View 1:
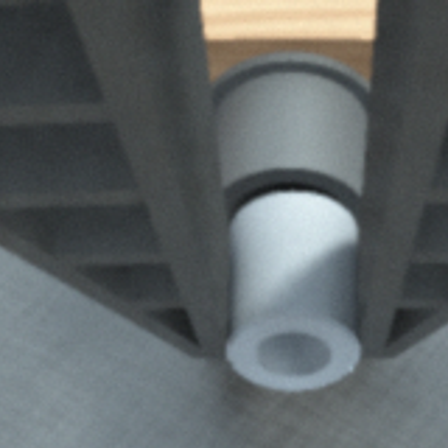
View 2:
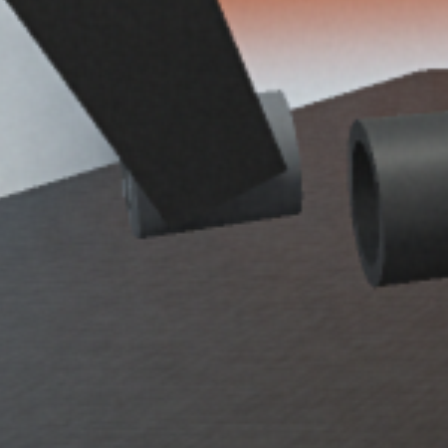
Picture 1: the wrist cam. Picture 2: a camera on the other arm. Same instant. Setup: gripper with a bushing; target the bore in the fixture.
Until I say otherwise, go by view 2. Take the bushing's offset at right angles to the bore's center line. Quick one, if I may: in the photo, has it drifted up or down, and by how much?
Up, 7 mm
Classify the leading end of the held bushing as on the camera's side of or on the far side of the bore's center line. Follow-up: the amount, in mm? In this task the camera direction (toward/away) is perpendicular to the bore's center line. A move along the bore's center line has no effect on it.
camera's side, 2 mm
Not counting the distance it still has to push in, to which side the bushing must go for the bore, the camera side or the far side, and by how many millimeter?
To the far side, 2 mm.
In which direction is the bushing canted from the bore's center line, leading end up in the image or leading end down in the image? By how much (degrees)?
up, 2°
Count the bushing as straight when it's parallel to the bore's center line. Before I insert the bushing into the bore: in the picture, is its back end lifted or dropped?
Dropped
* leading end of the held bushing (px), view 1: [293, 234]
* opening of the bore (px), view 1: [289, 224]
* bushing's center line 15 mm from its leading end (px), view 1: [293, 335]
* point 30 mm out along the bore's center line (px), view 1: [286, 417]
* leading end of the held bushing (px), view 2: [289, 152]
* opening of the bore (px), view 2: [365, 203]
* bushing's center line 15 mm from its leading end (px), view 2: [151, 171]
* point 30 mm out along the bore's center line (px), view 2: [91, 234]
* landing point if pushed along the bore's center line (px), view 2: [361, 145]
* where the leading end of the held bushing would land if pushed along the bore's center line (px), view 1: [294, 184]
